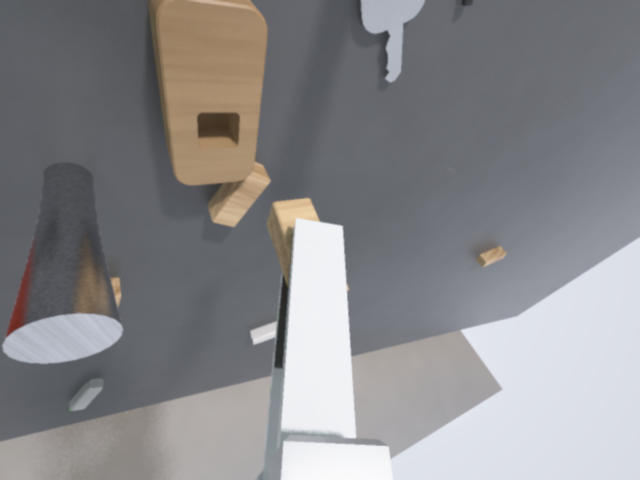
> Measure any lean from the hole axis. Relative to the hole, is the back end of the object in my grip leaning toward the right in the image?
No
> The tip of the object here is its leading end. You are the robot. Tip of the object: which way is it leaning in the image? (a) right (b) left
a
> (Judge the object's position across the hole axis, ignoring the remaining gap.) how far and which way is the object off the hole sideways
9.3 mm right
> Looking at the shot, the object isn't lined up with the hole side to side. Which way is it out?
Right
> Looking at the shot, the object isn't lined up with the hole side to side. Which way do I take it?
Left
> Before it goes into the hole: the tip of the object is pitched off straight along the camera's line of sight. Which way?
Toward the lens
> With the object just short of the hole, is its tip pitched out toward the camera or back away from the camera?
Out toward the camera
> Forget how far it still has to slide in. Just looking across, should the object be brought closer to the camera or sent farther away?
closer
